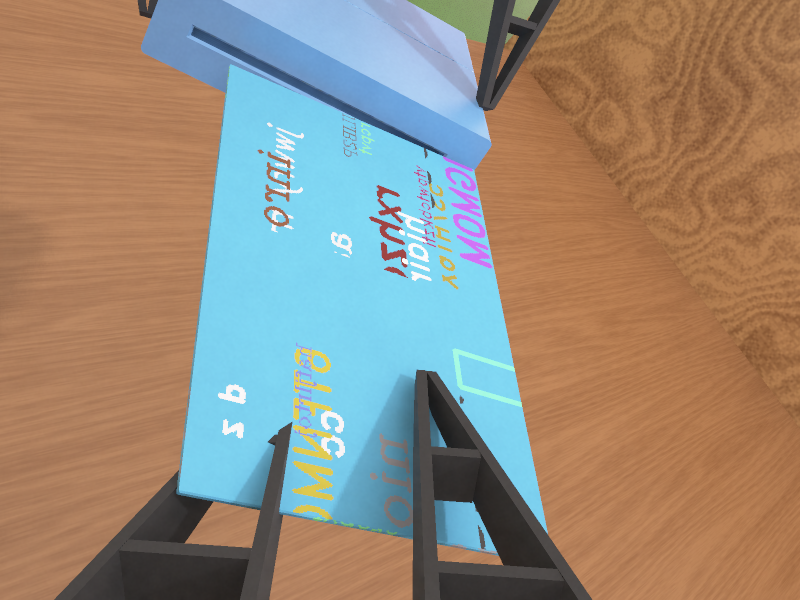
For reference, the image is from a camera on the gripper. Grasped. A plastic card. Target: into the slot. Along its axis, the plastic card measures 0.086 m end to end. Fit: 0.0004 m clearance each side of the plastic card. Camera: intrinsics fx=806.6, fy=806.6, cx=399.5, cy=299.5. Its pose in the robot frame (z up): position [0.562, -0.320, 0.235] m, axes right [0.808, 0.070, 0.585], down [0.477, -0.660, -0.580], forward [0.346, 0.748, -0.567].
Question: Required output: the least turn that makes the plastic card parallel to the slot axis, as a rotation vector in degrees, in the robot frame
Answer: [-7, -1, -8]
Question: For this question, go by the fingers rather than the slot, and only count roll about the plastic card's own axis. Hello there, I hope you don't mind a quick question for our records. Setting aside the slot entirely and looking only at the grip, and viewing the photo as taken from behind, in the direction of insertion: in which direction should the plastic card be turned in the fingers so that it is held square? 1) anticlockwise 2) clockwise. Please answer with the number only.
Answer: 1
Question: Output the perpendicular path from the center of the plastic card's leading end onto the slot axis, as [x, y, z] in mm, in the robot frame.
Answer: [-7.5, -0.5, -1.5]
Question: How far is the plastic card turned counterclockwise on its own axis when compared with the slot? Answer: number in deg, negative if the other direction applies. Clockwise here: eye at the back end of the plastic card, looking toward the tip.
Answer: -0.4
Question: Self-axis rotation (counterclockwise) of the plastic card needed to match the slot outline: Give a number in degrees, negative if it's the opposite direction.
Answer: 0.4
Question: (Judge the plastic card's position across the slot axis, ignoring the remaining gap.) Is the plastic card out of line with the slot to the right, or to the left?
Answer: right
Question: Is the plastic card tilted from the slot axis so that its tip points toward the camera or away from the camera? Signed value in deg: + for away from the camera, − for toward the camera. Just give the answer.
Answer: -10.1
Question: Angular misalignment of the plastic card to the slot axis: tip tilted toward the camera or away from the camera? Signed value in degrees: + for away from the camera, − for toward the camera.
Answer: -10.1
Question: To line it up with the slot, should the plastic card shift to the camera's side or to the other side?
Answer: the camera's side
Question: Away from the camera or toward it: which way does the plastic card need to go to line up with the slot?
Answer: toward
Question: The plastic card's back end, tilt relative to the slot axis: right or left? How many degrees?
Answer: 3.8° right
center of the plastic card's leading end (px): (359, 121)
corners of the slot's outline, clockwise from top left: (196, 29), (442, 154), (437, 160), (193, 37)
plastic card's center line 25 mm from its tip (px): (365, 207)
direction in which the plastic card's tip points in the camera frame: [-0.07, -0.75, 0.66]
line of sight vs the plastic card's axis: 36.3°
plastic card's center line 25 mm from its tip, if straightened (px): (357, 186)
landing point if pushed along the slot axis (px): (360, 113)
